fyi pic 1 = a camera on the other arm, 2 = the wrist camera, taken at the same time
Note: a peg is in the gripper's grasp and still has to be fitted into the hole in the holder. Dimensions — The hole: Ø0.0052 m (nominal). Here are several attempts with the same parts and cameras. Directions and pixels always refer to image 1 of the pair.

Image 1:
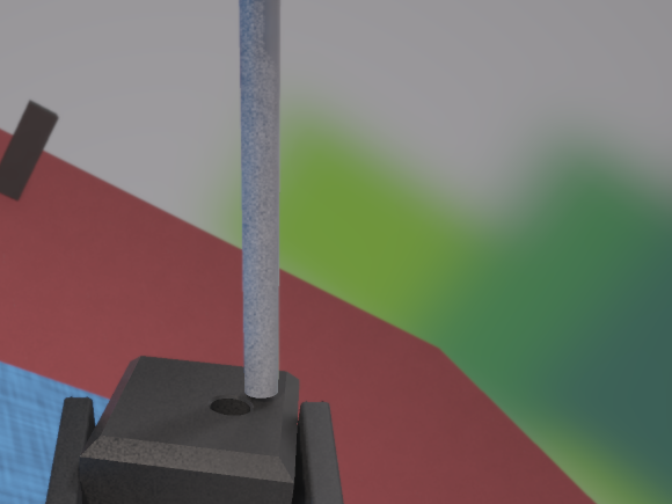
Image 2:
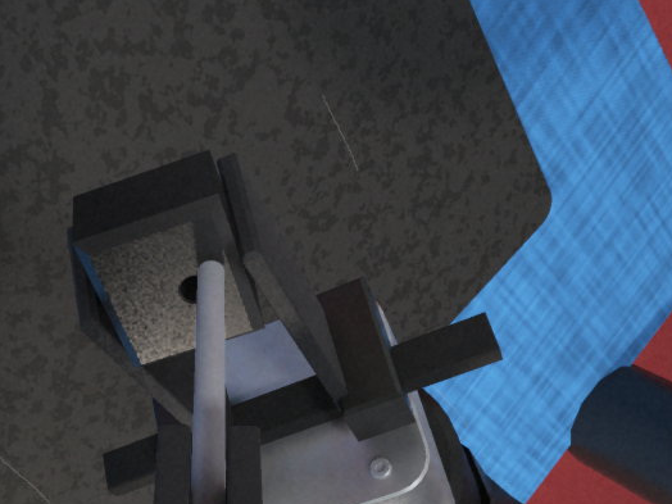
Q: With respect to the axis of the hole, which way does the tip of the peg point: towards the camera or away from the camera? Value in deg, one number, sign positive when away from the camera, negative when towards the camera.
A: -0.7

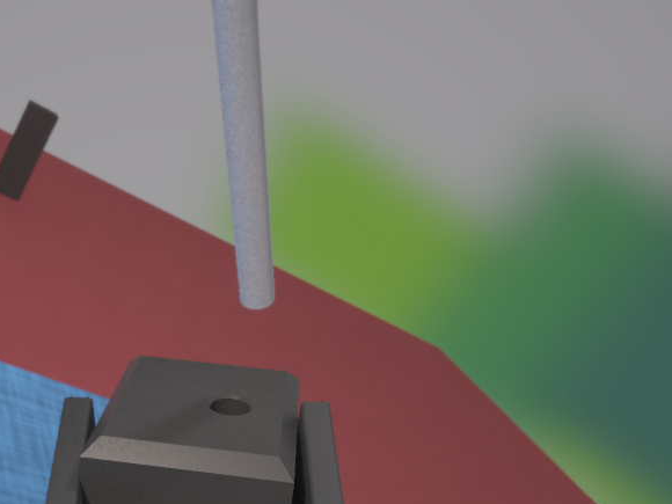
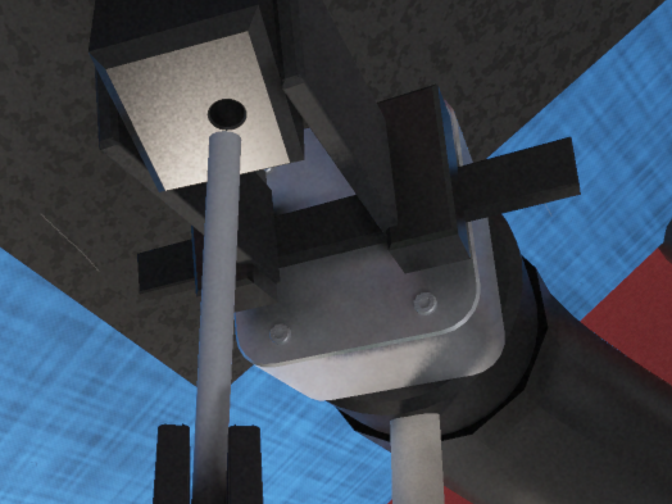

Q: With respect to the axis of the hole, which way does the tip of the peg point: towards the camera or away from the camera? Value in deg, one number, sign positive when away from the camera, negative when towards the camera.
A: 19.0
